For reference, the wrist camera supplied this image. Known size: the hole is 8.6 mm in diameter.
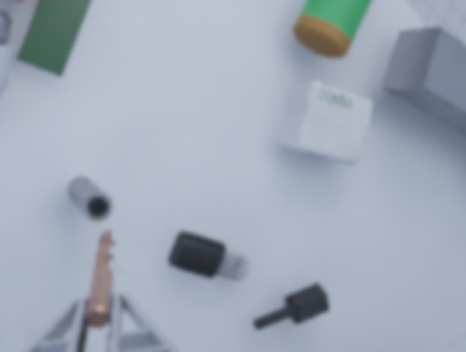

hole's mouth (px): (97, 206)
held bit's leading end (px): (107, 236)
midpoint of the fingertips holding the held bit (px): (101, 302)
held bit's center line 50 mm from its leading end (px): (101, 283)
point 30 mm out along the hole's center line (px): (116, 225)
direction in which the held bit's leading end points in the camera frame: [0.00, 0.00, 1.00]
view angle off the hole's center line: 17°
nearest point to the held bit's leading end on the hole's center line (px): (101, 211)
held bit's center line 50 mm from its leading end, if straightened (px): (144, 279)
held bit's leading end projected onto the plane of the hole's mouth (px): (103, 231)

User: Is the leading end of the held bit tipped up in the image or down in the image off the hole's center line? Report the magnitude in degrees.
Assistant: up, 1°

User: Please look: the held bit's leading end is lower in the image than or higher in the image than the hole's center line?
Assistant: lower

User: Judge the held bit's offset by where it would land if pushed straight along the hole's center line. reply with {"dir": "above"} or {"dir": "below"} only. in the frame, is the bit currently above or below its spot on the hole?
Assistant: {"dir": "below"}

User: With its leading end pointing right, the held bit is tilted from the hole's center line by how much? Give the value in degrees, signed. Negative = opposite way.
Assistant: 15

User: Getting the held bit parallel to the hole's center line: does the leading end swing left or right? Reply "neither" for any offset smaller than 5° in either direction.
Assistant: left

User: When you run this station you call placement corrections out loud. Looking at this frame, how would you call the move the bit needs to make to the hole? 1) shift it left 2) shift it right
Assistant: 1

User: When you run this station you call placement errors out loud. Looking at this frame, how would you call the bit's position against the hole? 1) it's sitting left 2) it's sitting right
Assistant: 2
